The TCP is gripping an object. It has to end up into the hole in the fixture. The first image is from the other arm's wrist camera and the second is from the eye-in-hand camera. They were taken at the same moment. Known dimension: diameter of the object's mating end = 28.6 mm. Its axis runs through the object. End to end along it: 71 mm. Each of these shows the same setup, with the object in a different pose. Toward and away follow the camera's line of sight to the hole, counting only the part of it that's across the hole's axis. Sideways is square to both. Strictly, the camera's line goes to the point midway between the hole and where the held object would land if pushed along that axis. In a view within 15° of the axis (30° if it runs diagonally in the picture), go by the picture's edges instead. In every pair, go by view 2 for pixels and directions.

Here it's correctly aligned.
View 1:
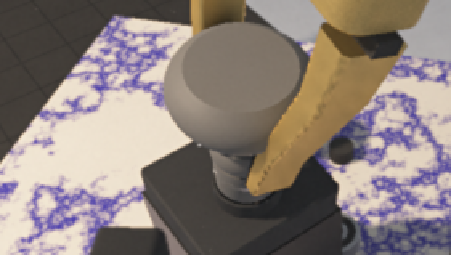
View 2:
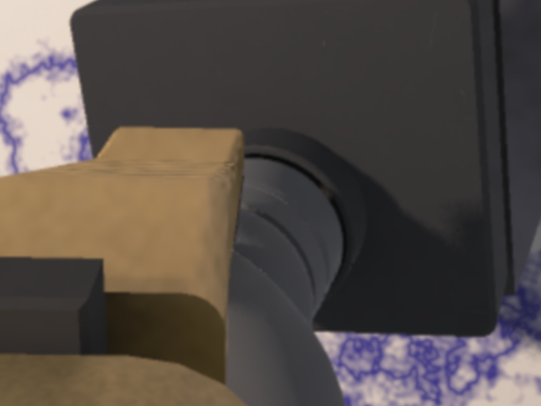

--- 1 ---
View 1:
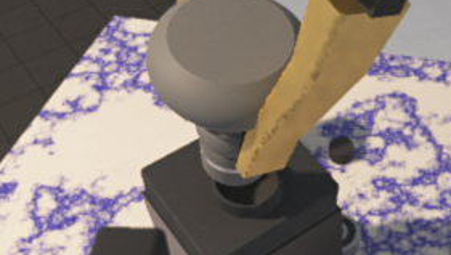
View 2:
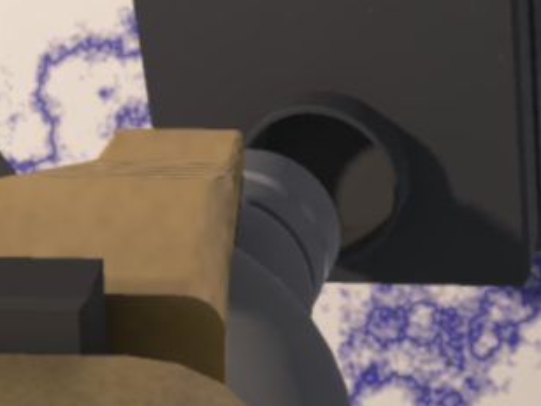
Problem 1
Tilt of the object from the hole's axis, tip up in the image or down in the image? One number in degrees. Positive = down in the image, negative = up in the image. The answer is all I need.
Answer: -1

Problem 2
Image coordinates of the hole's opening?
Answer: [315, 188]

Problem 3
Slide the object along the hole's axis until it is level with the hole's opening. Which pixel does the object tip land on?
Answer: [289, 186]

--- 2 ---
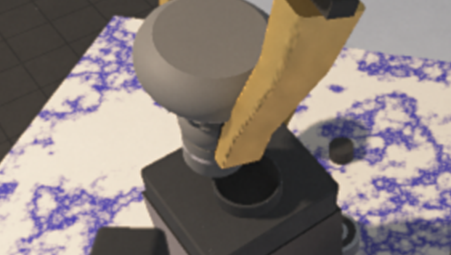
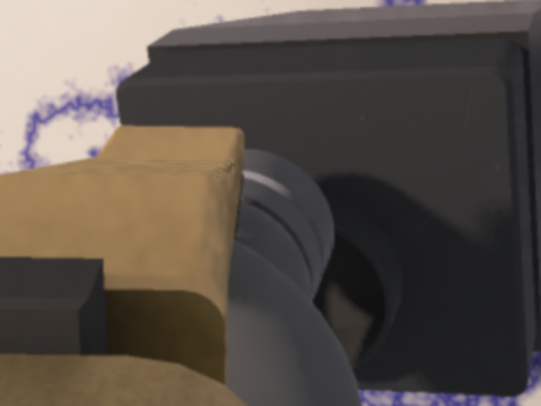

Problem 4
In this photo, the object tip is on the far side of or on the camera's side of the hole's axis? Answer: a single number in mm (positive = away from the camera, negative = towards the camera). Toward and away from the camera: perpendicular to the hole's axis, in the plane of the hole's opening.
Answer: -10.0

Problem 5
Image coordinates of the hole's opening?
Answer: [304, 299]

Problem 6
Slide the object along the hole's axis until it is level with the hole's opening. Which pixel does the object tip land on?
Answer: [262, 212]

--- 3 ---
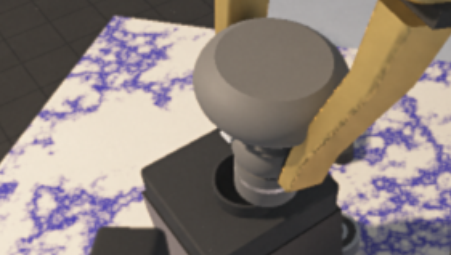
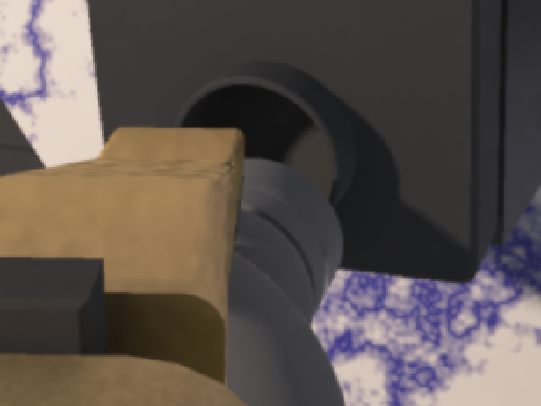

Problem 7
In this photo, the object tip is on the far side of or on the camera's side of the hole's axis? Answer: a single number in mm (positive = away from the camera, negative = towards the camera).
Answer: 5.2

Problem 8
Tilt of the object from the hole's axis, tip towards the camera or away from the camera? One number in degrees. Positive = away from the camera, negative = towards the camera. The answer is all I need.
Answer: 5

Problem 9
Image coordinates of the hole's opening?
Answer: [252, 164]

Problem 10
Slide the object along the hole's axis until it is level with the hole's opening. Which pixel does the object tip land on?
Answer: [275, 219]
